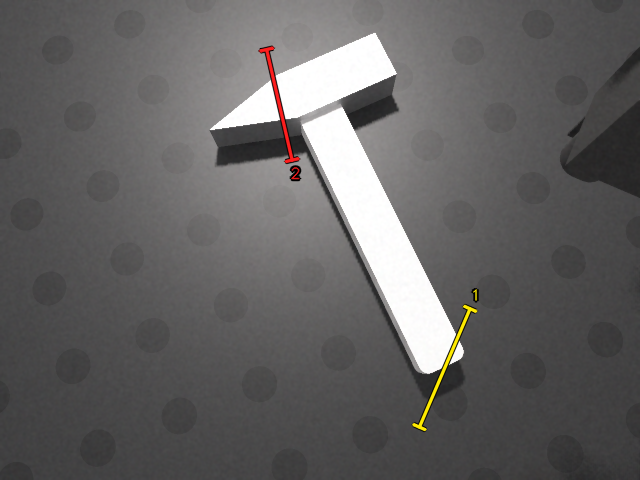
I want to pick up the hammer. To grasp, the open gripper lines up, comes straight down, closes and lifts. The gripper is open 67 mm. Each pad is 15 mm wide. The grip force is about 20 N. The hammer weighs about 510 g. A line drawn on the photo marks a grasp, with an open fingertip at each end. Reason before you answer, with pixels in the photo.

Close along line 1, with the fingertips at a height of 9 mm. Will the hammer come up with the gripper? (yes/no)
Open fingertips: (419, 427) and (470, 308)
Way in: clear.
The fingers overlap it by 11 mm from their tips.
They meet a corner or a slope.
That's too steep for friction to hold.
Answer: no
